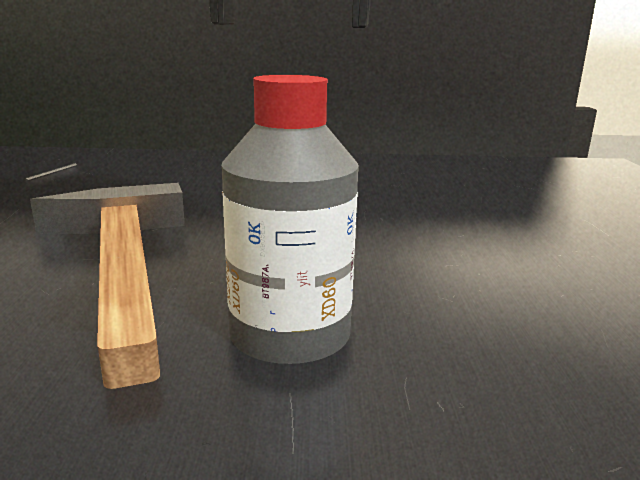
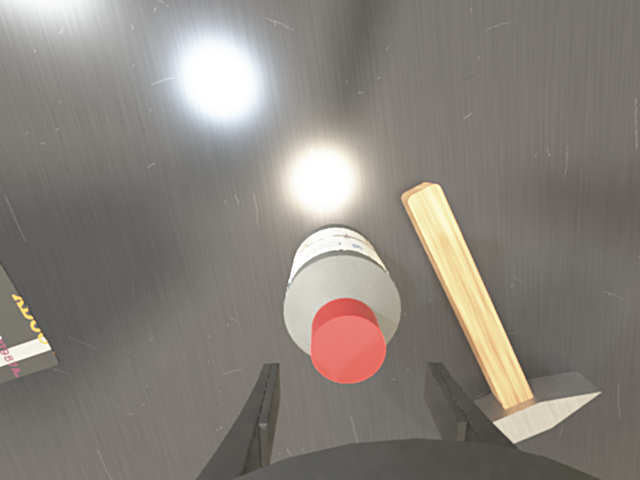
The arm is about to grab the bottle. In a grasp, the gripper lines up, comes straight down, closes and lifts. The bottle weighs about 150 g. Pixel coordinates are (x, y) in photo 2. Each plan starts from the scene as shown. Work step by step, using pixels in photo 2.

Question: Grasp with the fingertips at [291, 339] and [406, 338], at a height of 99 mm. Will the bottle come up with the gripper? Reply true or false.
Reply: Way in: clear.
The fingers overlap it by 10 mm from their tips.
Width at the pads: 27 mm
Once gripped, the pads press on it head-on.
Weight: about 150 g
Center of mass: [338, 287], 1 mm horizontally from the middle of where it's gripped
The pads can hold that.
Answer: true

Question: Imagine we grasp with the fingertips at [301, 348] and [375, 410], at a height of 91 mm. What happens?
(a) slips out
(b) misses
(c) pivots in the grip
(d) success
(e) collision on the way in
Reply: Way in: clear.
The fingers overlap it by 1 mm from their tips.
They meet a corner or a slope.
That's too steep for friction to hold.
Answer: a

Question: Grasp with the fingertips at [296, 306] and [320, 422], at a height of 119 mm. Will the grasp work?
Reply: Way in: clear.
Between the pads: nothing. They close 9 mm short of it.
Answer: No.

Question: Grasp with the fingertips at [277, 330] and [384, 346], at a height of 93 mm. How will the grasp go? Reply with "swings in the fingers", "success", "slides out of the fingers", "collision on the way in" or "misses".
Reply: Way in: clear.
The fingers overlap it by 17 mm from their tips.
Width at the pads: 28 mm
Once gripped, the pads press on it head-on.
Weight: about 150 g
Center of mass: [338, 287], 5 mm horizontally from the middle of where it's gripped
The pads can hold that.
Answer: success

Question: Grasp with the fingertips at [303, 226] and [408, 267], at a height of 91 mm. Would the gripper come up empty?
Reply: Way in: clear.
Between the pads: nothing. They close 13 mm to the side of it.
Answer: Yes.
